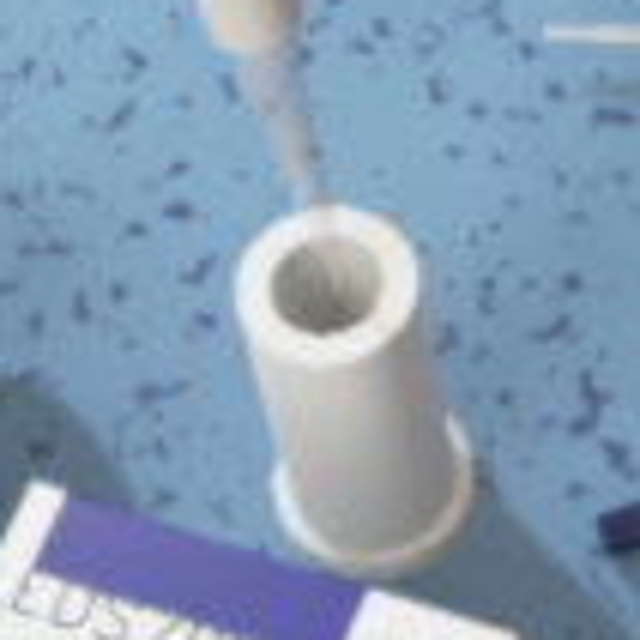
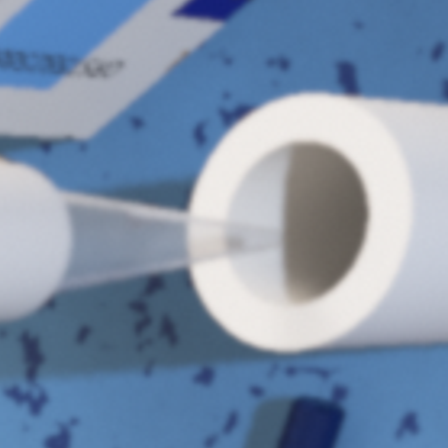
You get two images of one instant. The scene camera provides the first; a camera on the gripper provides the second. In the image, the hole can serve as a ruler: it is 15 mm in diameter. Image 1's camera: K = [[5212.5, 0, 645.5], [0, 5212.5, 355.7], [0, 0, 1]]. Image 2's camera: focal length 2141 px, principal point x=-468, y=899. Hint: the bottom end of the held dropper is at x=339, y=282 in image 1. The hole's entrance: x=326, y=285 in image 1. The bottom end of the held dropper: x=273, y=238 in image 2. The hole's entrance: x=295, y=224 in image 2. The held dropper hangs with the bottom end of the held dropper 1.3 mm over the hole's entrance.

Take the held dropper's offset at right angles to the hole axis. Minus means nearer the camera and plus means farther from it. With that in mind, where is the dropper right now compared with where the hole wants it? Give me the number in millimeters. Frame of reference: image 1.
-0.8 mm

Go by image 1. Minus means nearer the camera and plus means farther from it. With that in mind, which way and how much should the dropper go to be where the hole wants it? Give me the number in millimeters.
+0.8 mm

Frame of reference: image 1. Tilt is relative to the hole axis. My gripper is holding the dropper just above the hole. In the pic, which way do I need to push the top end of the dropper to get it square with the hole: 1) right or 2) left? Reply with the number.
1

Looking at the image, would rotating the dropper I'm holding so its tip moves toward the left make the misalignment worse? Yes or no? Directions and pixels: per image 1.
No

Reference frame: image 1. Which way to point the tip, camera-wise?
Away from the camera.

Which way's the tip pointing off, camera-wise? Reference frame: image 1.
Toward the camera.

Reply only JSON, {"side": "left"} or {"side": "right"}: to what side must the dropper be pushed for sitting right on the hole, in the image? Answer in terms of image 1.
{"side": "left"}

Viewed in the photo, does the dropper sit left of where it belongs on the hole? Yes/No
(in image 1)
No
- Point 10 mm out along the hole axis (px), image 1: x=316, y=245
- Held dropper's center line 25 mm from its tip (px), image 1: x=300, y=158
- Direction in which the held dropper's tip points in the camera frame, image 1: [0.14, 0.59, 0.79]
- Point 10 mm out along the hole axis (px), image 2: x=236, y=223
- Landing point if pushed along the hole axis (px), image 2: x=281, y=238
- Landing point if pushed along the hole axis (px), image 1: x=340, y=287

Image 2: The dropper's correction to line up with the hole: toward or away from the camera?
Toward

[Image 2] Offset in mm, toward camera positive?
-1.3 mm
